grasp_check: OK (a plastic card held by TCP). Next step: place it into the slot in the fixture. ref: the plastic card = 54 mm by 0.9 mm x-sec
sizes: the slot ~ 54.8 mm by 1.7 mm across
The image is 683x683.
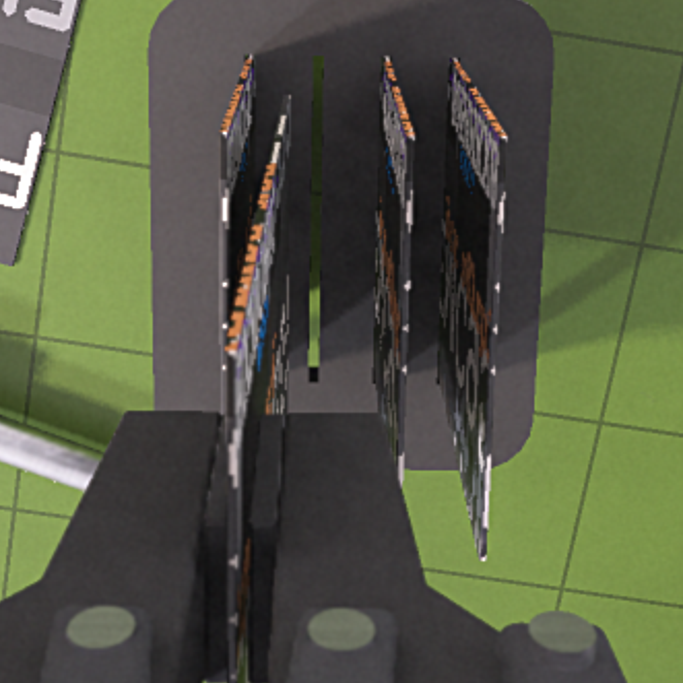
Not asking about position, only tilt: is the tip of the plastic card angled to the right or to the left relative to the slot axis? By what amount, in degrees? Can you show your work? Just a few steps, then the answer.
Tip at (286, 268)
50 mm back along its center line: (262, 435)
If it were straight, that would be at (272, 422)
The difference has a component of 9.4 px to the left
At about 9.09 px/mm, that's 9.4 / 9.09 = 1.0 mm
Its back end leans asin(1.0 / 50) = 1° that way, so its tip points to the right
So: 1° right
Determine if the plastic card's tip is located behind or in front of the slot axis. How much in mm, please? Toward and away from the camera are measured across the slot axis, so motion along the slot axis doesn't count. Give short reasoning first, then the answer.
Tip at (286, 268), slot at (315, 224)
Gap along the axis ≈ 13.1 mm
Pushed straight in, it lands at (288, 241)
Its miss has a component of 18.4 px away from the viewer
Scale that way ≈ 5.94 px/mm
Offset = 18.4 / 5.94 = 3.1 mm
So: 3.1 mm behind
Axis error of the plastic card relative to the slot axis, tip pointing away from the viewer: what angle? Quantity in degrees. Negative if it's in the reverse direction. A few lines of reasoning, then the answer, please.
Tip at (286, 268)
50 mm back along its center line: (262, 435)
If it were straight, that would be at (272, 422)
The difference has a component of 13.8 px away from the viewer
At about 8.37 px/mm, that's 13.8 / 8.37 = 1.6 mm
Its back end leans asin(1.6 / 50) = 2° that way, so its tip points toward the viewer
So: -2
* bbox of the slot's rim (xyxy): [308, 59, 323, 379]
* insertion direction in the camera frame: [-0.01, -0.22, 0.98]
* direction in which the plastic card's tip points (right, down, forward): [0.01, -0.25, 0.97]
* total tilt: 2°
